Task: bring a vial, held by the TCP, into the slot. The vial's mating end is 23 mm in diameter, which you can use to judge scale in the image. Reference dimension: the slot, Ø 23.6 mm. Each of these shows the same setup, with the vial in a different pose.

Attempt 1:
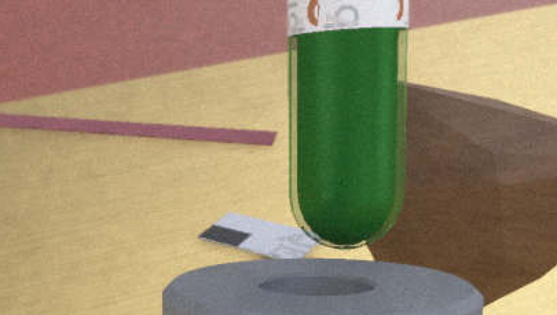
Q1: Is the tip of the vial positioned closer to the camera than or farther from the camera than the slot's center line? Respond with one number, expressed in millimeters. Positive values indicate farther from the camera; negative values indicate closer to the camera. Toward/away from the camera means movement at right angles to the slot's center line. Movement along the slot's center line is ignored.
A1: 2

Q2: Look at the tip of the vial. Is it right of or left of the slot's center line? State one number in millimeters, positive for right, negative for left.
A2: 6

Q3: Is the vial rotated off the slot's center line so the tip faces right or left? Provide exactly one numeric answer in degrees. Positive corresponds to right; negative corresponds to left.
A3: 2

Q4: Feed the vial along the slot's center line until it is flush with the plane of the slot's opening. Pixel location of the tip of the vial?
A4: [344, 282]

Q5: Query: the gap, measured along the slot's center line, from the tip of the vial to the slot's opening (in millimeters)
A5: 7 mm

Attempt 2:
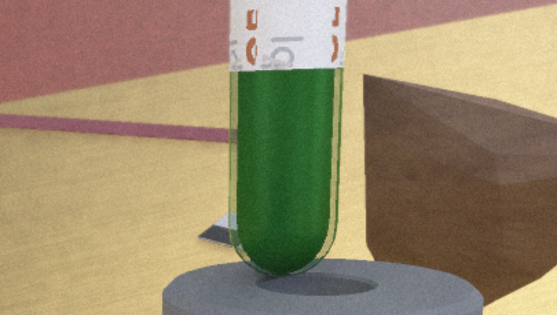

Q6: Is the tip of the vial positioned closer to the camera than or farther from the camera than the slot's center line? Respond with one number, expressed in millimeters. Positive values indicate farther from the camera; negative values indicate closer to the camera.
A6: 6

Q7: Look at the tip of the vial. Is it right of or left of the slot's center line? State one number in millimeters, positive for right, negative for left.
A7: -7

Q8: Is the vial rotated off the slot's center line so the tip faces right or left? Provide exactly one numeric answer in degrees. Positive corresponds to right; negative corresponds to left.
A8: 0

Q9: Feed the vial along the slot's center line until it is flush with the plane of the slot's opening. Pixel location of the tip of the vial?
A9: [281, 277]

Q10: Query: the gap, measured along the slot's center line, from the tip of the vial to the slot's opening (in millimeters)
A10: 0 mm

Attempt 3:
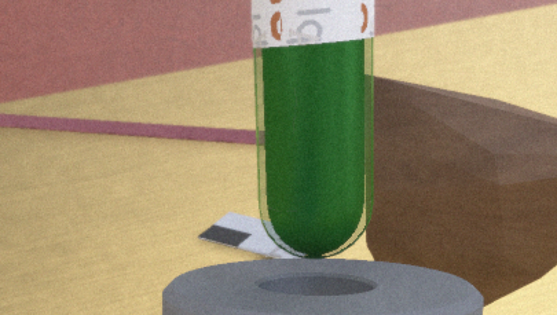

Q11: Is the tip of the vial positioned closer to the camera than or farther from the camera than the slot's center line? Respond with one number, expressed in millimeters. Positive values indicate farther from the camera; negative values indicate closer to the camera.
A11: 0

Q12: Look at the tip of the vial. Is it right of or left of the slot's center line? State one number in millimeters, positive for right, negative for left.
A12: 0

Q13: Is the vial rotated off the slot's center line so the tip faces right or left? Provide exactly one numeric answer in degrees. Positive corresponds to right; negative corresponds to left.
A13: 3

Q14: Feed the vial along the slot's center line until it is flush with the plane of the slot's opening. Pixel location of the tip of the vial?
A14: [315, 283]

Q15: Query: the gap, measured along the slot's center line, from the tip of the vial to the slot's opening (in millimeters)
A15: 6 mm

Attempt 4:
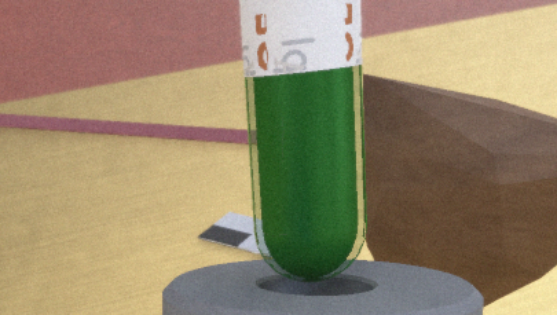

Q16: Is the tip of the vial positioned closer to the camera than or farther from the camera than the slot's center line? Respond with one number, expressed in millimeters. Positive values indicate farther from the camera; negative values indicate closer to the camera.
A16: 2

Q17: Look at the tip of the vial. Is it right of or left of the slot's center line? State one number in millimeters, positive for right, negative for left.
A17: -1

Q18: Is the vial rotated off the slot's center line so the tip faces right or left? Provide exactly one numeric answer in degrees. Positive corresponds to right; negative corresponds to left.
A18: 4

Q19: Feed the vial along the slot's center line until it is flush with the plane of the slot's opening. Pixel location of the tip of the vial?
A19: [312, 281]

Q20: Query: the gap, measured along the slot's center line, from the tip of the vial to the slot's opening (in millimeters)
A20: 0 mm

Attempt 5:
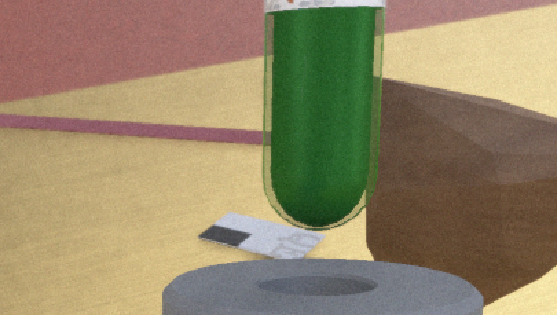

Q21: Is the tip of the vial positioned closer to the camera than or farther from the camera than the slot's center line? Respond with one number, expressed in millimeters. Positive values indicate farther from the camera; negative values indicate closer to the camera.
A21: 0

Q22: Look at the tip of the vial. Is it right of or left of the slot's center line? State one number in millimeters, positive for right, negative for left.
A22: 0

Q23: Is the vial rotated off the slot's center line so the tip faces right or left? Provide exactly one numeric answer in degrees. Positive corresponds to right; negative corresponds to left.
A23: 0

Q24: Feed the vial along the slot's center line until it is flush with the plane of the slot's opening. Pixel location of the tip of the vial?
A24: [315, 283]

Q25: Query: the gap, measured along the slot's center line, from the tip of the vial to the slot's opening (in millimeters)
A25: 12 mm

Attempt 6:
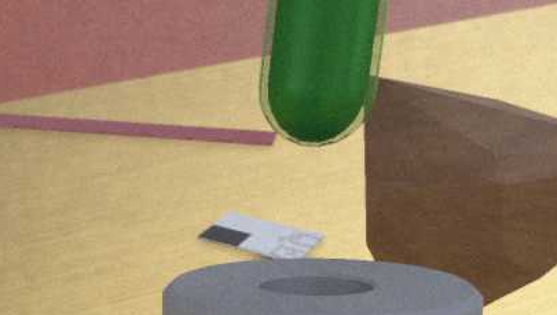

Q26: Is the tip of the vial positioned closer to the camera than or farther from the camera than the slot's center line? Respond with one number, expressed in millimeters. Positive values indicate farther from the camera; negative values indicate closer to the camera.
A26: -1

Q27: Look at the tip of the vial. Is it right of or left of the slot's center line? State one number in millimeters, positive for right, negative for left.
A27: -2

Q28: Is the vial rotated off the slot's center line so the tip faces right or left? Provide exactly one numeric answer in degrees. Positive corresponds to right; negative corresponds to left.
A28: -5

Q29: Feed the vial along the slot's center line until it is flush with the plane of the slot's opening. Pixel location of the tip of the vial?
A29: [305, 283]

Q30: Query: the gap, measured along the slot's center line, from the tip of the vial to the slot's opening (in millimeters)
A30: 29 mm

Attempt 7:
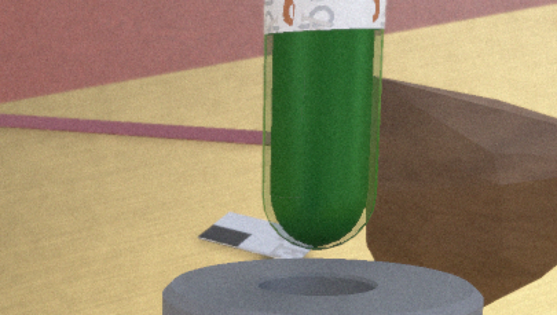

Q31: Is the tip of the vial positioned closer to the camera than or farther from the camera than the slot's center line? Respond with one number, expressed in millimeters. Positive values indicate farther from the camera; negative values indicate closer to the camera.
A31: 0

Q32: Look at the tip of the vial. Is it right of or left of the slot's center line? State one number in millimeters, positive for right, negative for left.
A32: 0

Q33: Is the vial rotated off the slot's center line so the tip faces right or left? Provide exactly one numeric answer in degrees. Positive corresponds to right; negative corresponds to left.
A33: 0

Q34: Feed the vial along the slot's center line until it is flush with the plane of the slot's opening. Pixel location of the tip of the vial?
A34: [315, 283]

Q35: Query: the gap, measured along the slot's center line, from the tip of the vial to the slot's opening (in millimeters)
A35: 7 mm

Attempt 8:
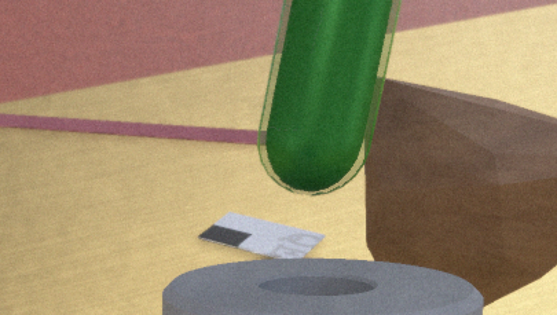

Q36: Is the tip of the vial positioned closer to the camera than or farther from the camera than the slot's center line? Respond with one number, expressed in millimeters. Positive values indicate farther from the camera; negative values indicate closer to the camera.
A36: 2

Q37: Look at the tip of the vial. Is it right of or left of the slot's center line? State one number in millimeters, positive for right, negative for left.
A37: -3

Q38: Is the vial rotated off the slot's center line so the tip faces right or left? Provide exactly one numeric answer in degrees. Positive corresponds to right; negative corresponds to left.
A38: -10

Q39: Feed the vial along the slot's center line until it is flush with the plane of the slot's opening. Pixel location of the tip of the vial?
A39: [299, 281]

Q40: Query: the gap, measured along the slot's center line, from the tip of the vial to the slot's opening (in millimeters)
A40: 19 mm
